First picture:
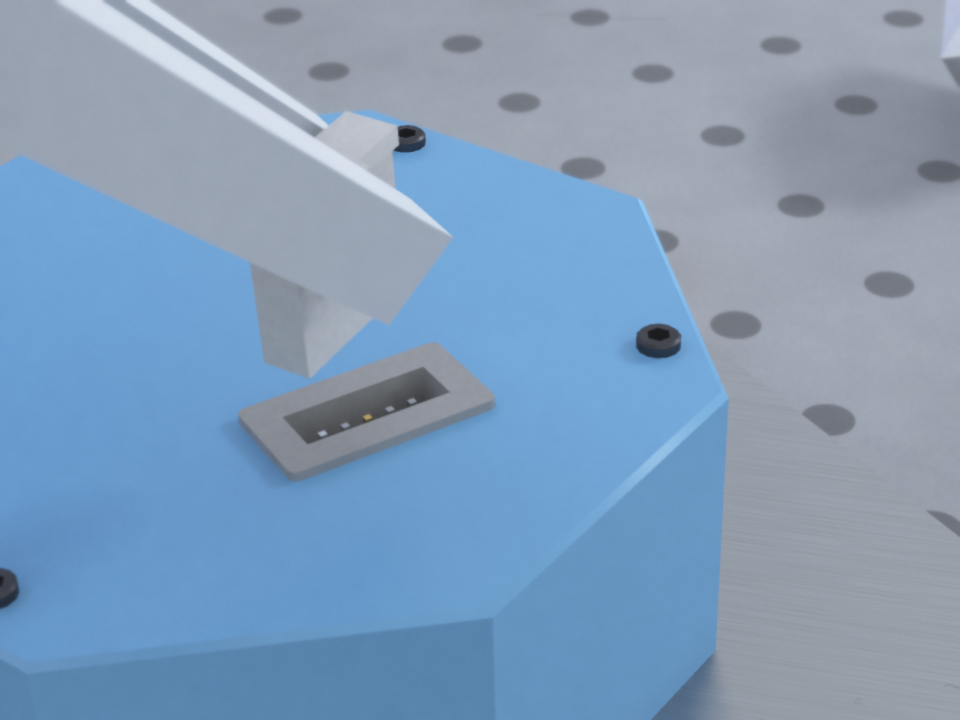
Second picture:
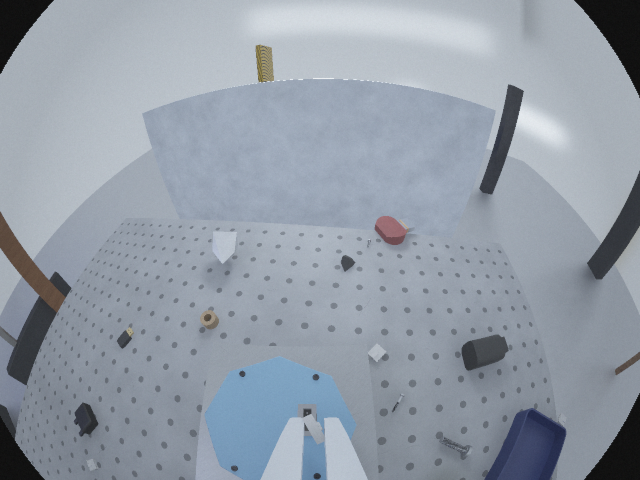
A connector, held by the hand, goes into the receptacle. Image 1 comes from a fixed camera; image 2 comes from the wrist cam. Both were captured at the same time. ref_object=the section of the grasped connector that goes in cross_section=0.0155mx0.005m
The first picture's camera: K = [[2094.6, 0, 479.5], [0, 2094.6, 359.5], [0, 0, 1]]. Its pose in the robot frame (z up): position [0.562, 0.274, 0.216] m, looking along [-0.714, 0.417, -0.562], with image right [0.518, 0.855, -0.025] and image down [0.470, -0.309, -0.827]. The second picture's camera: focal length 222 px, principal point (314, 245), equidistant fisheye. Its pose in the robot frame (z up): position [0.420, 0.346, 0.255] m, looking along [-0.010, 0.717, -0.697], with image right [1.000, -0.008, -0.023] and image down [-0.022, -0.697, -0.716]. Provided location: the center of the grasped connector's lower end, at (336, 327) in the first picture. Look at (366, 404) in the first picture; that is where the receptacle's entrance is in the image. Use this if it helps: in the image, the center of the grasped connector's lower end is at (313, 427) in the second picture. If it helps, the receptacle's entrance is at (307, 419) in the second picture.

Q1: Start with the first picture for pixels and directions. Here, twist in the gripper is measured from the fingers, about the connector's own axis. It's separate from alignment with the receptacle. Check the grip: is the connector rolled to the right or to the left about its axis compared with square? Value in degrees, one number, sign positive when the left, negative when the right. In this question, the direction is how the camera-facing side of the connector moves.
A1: -28
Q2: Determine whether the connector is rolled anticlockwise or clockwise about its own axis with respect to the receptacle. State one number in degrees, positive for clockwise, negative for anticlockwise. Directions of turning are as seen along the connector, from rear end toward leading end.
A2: -27
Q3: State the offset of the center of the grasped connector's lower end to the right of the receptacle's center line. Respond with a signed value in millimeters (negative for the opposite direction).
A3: -2
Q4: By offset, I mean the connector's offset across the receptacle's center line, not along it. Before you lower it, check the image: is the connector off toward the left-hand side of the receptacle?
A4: Yes
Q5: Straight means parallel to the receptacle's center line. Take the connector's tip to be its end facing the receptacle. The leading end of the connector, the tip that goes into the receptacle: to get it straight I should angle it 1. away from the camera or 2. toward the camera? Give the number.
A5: 2
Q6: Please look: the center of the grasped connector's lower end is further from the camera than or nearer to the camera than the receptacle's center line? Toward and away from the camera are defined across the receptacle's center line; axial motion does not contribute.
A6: nearer
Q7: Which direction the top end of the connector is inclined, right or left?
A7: It is inclined to the left.
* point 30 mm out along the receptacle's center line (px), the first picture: (348, 132)
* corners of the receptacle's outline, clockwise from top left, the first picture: (282, 417), (423, 366), (450, 392), (307, 444)
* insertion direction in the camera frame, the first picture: [0.02, 0.83, 0.56]
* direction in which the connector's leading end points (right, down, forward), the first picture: [0.05, 0.79, 0.61]
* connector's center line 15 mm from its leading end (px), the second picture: (314, 428)
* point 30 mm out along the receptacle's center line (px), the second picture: (304, 419)
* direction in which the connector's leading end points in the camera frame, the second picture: [-0.02, 0.68, 0.74]
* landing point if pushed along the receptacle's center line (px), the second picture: (314, 426)
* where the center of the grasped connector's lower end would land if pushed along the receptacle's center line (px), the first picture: (344, 443)
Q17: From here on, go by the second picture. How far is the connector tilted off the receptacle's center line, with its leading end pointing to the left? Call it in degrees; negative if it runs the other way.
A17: 2
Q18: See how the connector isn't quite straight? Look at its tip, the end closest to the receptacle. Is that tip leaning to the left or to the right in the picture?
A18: Left
